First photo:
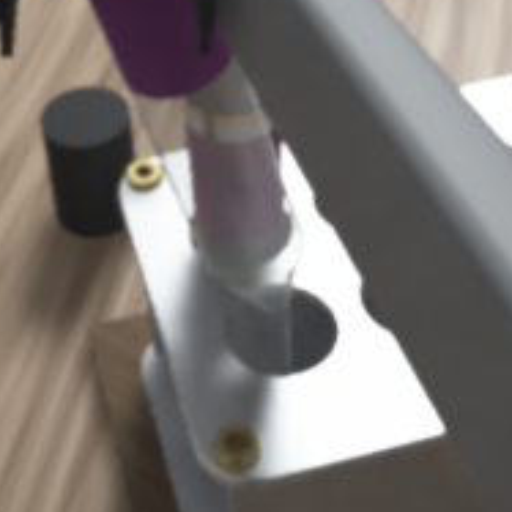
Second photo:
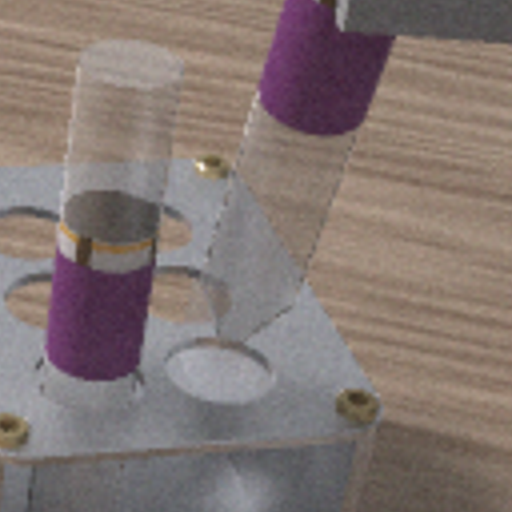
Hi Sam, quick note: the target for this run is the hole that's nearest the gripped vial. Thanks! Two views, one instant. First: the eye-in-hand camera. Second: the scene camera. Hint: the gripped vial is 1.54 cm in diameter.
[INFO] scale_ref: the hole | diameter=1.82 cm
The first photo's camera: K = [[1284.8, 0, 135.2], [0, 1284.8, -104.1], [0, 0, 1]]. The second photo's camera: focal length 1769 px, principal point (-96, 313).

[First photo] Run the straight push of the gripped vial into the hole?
Not yet. Tilt the gripped vial's upper end 12.5° to the right and 3.9° away from the viewer, pivoting on its bottom. Then slide it straight in.
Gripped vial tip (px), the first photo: (276, 303)
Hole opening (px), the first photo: (281, 328)
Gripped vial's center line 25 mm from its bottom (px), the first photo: (233, 194)
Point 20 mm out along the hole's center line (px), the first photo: (277, 236)
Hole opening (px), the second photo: (219, 369)
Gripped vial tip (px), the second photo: (229, 340)
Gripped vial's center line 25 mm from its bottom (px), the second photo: (266, 233)
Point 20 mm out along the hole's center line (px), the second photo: (238, 269)
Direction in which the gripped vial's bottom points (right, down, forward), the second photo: [-0.09, 0.67, 0.74]
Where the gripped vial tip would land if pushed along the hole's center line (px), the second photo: (223, 372)
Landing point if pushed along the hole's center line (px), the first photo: (277, 332)
